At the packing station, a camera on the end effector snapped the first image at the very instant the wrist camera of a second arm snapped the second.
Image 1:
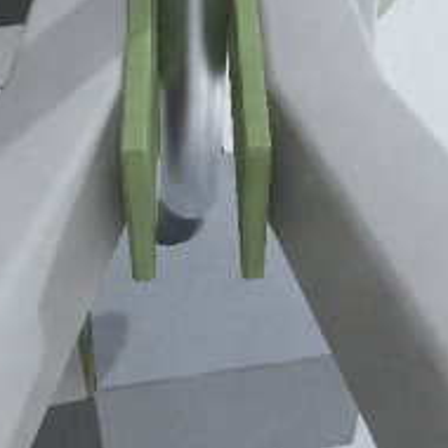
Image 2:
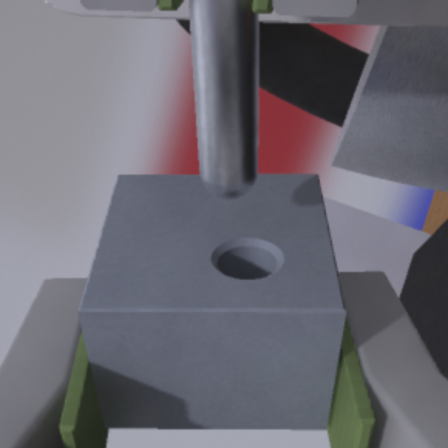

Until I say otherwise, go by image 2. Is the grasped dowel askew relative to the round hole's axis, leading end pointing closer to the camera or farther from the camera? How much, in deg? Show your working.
If it were straight, the grasped dowel would be seen about 61° from end-on
It's seen about 63° from end-on
Its rear end leans 63 - 61 = 2° farther from the camera, so its leading end points closer to the camera
=> Closer, 2 degrees
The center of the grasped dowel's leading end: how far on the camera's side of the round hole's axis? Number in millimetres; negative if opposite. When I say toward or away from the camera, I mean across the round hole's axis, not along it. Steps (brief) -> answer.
Image 2: leading end at (229, 195), round hole at (247, 257)
Image 1: leading end at (189, 207), round hole at (168, 217)
Let g be the gap along the axis, d the offset away from image 2's camera, and s the offset to the right in image 2
s ≈ -2.2 mm
In image 2 it looks 7.3 mm out along the axis: 0.83 g + 0.56 d + 0.01 s = 7.3
In image 1 it looks 1.1 mm out along the axis: 0.64 g - 0.76 d - 0.07 s = 1.1
Solving: g = 6.2 mm, d = 3.9 mm
=> -3.9
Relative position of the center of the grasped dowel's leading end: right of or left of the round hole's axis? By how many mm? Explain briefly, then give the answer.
Leading end at (229, 195), round hole at (247, 257)
Gap along the axis ≈ 6.1 mm
Pushed straight in, it lands at (229, 240)
Its miss has a component of 17.9 px left
Scale that way ≈ 8.05 px/mm
Offset = 17.9 / 8.05 = 2.2 mm
=> Left, 2.2 mm
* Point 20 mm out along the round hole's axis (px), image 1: (161, 98)
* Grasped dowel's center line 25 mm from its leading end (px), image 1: (192, 42)
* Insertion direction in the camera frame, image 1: [0.02, 0.75, 0.66]
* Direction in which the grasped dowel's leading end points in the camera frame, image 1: [-0.01, 0.74, 0.67]
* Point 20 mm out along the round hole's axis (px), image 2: (251, 88)
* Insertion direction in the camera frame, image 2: [0.02, 0.71, 0.70]
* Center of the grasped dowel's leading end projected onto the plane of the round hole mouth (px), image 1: (190, 240)
